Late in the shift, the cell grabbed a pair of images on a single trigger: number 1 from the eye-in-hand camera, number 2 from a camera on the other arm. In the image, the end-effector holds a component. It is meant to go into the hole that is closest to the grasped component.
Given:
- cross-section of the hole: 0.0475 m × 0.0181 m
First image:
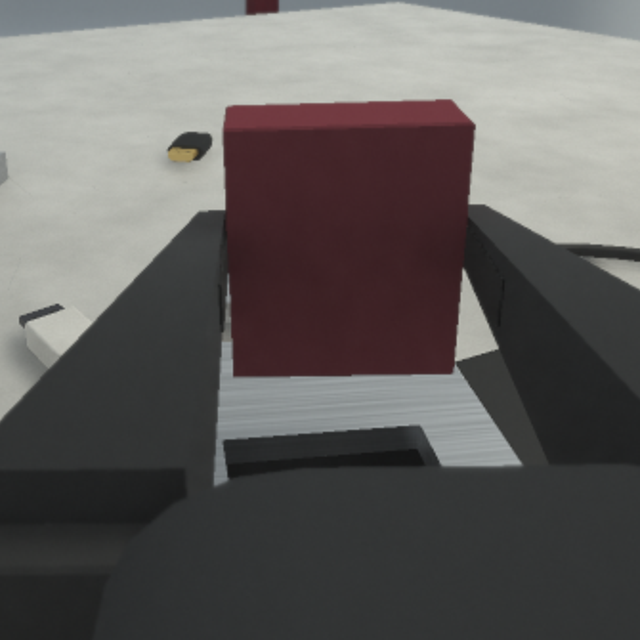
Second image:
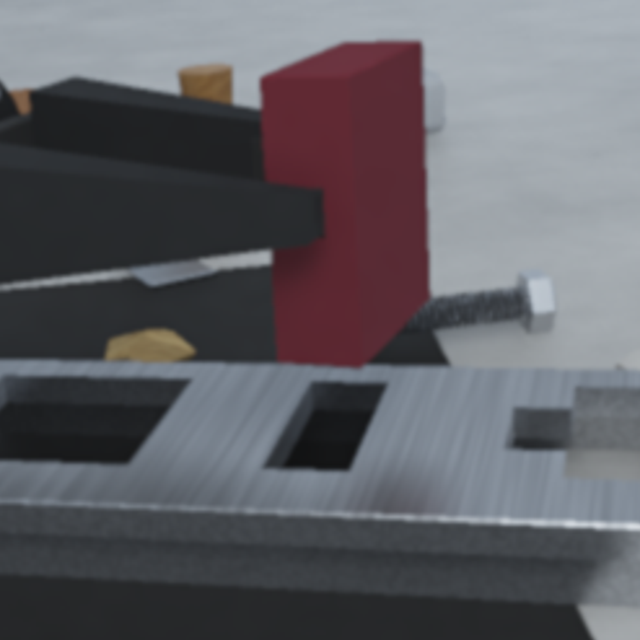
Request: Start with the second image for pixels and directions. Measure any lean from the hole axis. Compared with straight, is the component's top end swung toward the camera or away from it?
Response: The top end is swung away from the camera.

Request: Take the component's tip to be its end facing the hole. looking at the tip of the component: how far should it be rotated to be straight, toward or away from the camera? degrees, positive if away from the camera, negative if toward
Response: +2°

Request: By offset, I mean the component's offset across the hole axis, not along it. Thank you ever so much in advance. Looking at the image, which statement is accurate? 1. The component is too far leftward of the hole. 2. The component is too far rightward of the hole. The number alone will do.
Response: 2

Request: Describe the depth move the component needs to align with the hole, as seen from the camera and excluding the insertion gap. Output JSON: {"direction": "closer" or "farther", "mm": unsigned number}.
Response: {"direction": "farther", "mm": 4.1}

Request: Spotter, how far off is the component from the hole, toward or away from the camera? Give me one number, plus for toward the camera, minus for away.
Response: +4.1 mm

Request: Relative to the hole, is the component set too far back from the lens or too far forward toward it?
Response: Too far forward toward the lens, 4.1 mm.
